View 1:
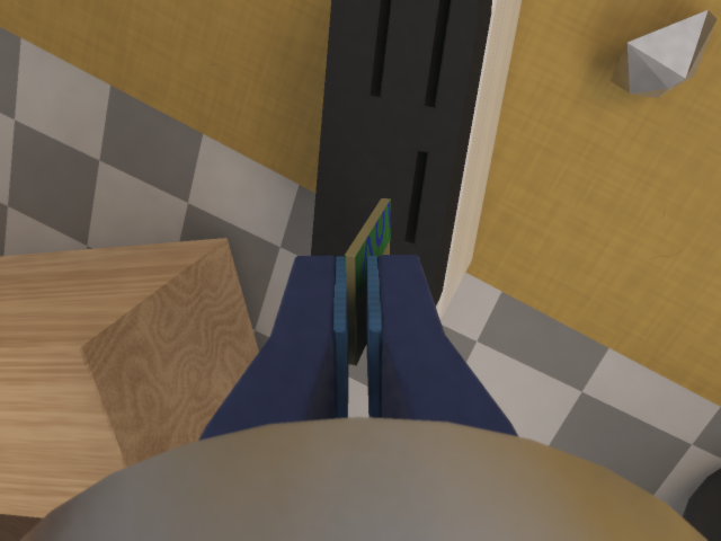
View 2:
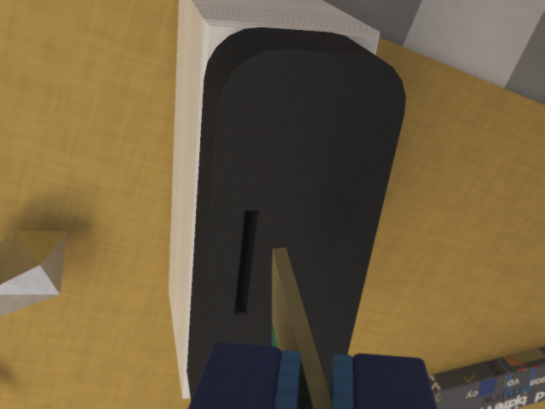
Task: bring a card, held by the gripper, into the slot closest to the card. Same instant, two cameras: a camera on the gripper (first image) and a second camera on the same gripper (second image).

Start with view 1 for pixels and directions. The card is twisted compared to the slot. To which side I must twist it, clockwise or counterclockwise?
Clockwise
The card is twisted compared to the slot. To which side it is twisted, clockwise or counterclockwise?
Counterclockwise
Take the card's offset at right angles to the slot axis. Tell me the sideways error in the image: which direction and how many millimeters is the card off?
Left, 1 mm
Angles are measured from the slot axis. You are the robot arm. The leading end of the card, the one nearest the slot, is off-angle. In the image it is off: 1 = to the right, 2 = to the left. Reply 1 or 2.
2
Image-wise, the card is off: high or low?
Low
